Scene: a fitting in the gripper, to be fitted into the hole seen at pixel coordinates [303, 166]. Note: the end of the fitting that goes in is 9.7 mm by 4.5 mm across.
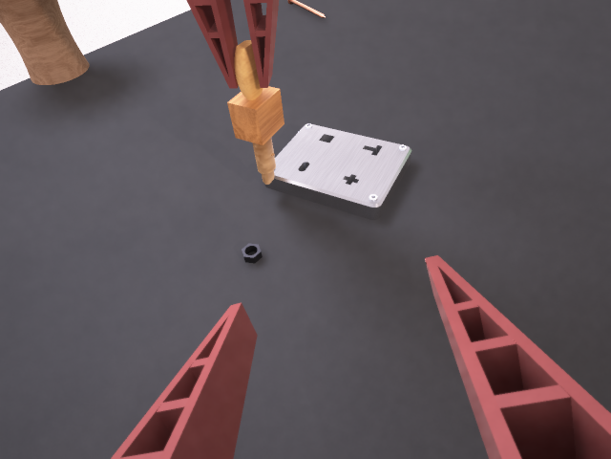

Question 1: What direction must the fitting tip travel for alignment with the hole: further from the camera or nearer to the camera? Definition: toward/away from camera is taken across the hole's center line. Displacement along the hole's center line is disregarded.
Further
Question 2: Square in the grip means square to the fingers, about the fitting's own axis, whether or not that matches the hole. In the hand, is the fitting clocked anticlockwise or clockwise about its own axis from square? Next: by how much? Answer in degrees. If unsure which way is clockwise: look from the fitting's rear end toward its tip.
23° clockwise
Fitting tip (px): (269, 180)
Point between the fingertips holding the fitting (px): (251, 81)
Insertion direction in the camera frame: [0.07, 0.68, 0.73]
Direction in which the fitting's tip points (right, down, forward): [0.07, 0.68, 0.73]
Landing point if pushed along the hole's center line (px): (269, 181)
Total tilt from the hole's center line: 0°
